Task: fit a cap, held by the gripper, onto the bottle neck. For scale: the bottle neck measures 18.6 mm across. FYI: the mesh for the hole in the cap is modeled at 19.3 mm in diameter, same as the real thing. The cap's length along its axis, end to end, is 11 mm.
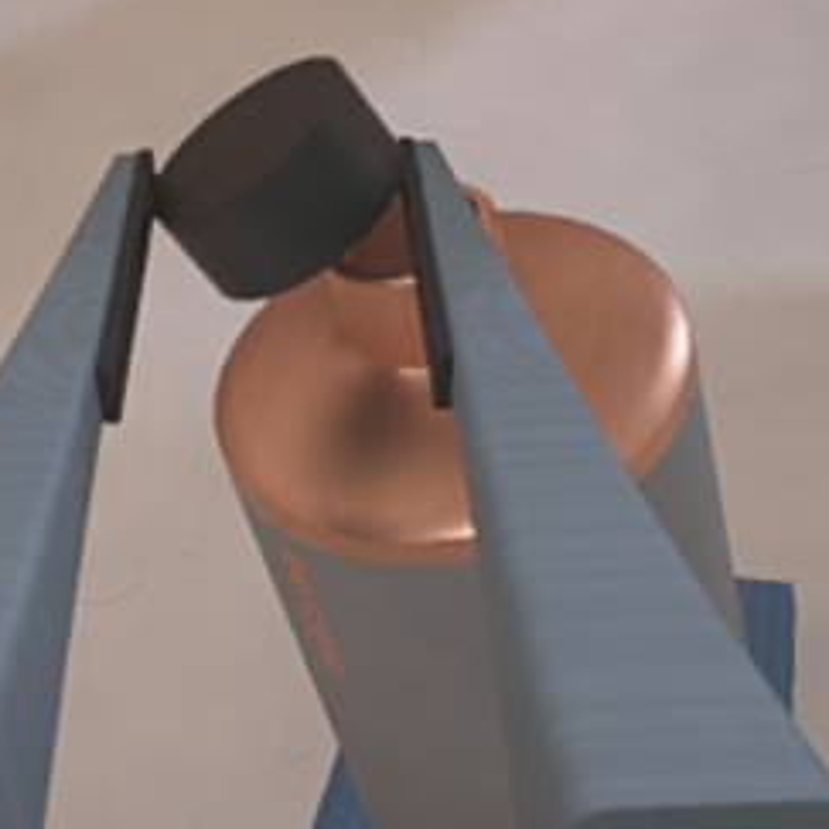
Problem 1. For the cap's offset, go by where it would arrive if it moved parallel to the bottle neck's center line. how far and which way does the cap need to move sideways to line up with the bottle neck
9.2 mm right
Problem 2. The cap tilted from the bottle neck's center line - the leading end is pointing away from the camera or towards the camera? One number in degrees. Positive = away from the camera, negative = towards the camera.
-4
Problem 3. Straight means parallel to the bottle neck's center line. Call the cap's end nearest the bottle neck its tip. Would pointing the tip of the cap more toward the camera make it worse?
Yes
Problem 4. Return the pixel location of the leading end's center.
[309, 216]
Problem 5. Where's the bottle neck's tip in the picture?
[406, 226]
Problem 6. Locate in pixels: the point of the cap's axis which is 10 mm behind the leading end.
[252, 145]
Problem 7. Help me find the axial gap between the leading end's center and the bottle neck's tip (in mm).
4.1 mm
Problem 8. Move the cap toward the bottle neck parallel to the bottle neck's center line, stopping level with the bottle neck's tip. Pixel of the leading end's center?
[320, 248]
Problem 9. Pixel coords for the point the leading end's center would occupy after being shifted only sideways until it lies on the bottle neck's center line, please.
[397, 193]
